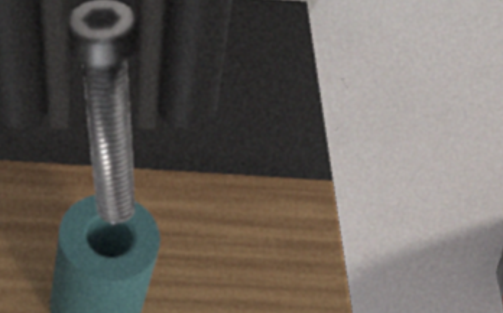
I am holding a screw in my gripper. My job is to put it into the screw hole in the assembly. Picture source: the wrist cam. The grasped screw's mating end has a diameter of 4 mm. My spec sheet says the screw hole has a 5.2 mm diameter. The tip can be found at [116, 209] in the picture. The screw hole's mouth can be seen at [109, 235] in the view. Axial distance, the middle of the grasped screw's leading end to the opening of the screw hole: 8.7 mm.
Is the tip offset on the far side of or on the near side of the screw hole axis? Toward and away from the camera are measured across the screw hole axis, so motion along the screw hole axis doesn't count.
near side
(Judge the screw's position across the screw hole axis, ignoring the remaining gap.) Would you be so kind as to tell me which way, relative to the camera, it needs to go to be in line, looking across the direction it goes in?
Away from the camera
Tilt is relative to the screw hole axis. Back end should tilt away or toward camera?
toward
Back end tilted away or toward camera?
away
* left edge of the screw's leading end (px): [97, 208]
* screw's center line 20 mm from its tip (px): [104, 58]
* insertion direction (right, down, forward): [-0.10, 0.58, 0.81]
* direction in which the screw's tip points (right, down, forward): [0.06, 0.71, 0.70]
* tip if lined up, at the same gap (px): [118, 191]
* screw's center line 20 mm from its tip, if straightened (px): [141, 86]
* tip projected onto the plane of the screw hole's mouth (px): [106, 252]
